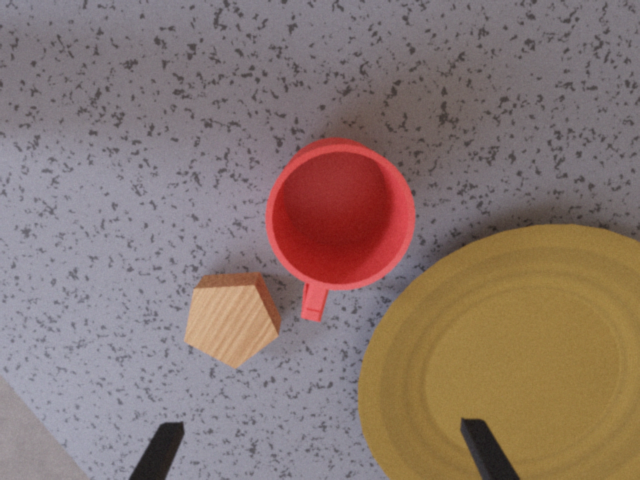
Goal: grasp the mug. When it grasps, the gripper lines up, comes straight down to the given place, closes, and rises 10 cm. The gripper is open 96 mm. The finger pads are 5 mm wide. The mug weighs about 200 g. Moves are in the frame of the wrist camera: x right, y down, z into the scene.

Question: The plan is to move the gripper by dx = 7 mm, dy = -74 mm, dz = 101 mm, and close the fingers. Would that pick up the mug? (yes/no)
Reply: yes

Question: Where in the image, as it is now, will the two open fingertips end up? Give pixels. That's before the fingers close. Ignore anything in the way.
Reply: (251, 224) and (414, 222)

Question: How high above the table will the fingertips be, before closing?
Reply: 59 mm

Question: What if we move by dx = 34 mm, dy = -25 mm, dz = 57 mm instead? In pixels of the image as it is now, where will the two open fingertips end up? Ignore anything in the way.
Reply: (292, 322) and (491, 320)
